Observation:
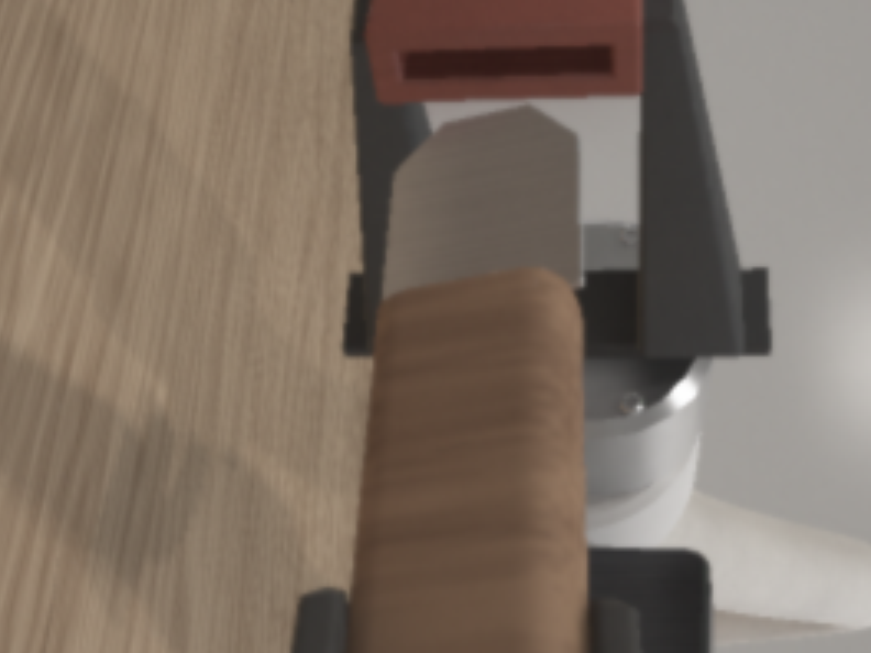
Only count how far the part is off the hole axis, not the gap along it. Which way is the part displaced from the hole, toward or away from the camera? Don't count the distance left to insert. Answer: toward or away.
away
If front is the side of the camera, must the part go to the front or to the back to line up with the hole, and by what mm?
To the front, 2.0 mm.
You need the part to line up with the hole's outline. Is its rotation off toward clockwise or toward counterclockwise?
It's off toward counterclockwise.
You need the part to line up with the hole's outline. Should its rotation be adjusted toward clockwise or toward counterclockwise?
It should be adjusted toward clockwise.
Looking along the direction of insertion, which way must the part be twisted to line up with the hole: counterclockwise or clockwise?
clockwise
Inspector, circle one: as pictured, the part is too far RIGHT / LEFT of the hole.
Left
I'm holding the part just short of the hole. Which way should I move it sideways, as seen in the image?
Right.
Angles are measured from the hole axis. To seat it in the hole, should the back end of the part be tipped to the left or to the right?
left
